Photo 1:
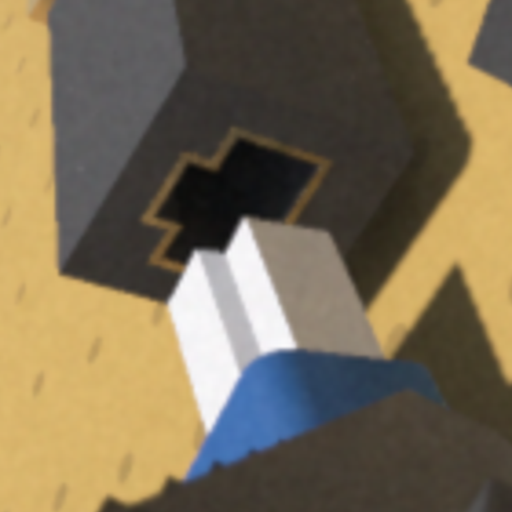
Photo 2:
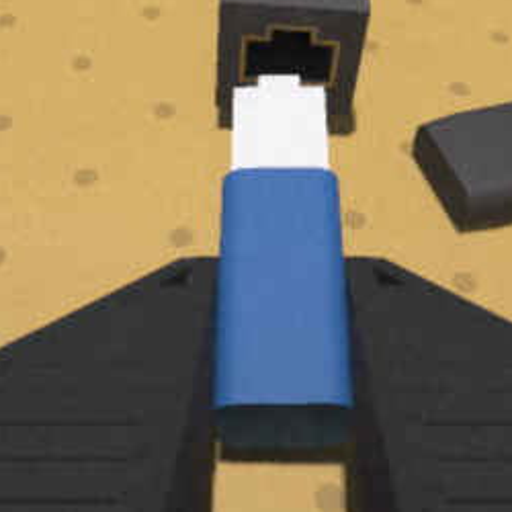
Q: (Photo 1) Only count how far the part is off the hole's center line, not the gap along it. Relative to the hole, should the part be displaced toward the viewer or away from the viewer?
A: Toward the viewer
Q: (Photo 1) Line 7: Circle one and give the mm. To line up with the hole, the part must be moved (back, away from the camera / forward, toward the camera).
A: Forward, toward the camera, 1.4 mm
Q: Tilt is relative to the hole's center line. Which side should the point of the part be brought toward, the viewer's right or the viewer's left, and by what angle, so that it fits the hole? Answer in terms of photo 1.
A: The viewer's right, 6°
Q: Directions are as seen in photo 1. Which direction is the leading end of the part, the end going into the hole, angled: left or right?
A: left
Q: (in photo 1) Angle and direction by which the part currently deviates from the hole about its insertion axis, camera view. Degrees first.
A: 5° counterclockwise
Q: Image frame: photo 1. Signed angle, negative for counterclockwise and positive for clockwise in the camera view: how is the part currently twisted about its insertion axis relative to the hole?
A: -5°
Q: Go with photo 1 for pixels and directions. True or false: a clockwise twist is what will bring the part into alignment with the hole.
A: True
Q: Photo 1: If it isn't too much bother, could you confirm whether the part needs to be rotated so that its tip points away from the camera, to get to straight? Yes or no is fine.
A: Yes
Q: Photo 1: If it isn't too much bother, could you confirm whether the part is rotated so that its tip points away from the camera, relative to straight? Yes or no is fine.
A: No
